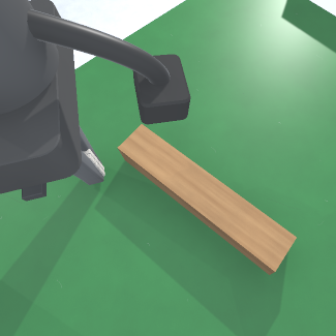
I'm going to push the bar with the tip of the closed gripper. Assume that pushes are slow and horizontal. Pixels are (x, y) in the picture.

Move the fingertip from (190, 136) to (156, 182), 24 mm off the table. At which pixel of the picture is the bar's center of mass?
(201, 194)

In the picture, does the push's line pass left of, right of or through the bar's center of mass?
Left of it

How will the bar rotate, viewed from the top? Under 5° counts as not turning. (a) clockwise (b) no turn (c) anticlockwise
c
